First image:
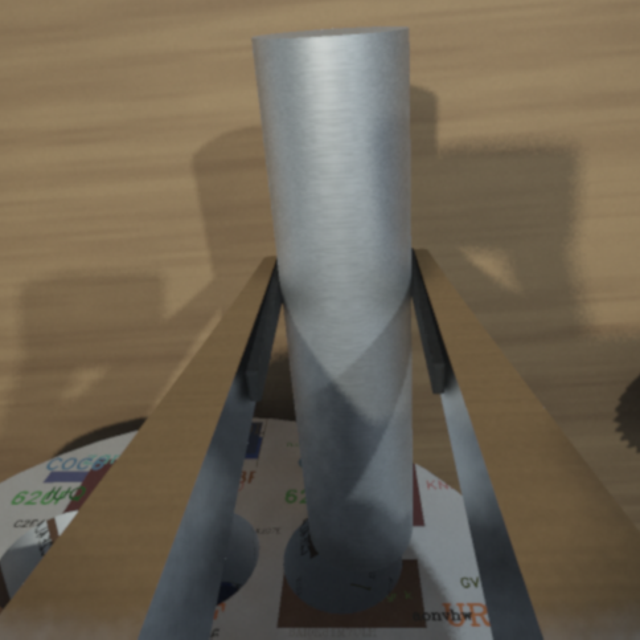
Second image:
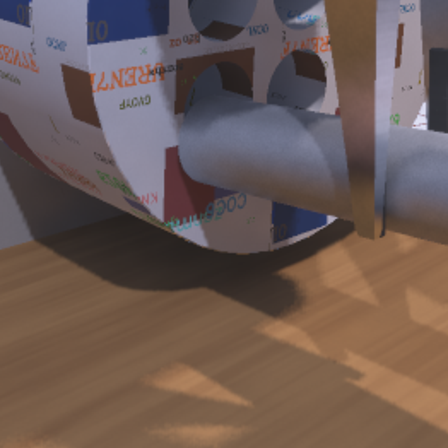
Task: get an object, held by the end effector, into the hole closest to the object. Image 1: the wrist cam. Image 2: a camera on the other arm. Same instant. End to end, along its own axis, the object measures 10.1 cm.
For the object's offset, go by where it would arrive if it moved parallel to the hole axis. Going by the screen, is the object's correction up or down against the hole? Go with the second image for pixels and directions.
The correction is up on the screen.
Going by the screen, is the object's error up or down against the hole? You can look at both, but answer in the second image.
The error is down on the screen.
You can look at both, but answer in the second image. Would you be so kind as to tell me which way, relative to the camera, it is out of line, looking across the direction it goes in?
Toward the camera
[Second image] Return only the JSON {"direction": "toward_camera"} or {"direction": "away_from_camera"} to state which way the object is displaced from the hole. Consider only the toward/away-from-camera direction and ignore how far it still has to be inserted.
{"direction": "toward_camera"}
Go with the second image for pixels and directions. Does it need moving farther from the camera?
Yes.
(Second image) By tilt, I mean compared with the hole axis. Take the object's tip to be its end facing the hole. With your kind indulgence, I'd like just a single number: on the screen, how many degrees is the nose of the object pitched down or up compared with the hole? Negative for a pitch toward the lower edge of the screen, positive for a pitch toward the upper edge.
-5.6°
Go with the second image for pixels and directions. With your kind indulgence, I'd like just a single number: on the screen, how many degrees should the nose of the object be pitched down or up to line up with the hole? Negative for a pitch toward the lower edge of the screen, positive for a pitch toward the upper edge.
+5.6°
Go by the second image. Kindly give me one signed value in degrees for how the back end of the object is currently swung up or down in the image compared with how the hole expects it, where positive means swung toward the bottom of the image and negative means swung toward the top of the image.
-5.6°
